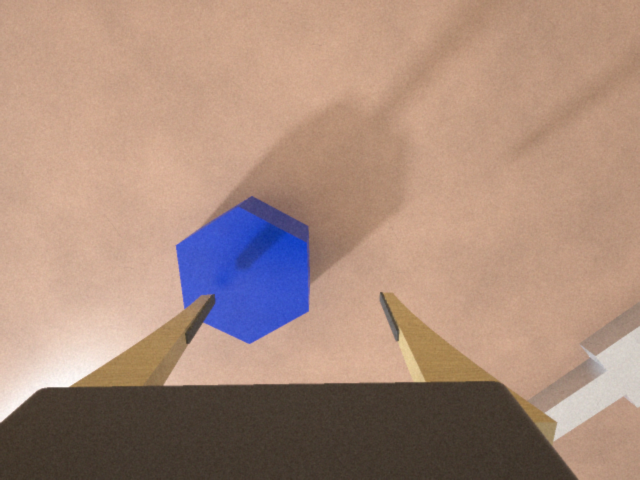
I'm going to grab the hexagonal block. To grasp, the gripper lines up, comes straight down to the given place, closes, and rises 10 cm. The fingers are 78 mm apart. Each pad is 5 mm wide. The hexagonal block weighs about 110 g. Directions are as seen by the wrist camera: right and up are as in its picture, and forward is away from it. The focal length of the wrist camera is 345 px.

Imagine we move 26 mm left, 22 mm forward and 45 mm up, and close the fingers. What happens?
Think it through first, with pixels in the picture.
Open fingertips: (179, 208) and (324, 206)
Their height above the table: 11 mm
Way in: clear.
The fingers overlap it by 24 mm from their tips.
They only catch its edge, so the first finger pushes it aside.
Answer: A finger catches its edge, and pushes it aside.
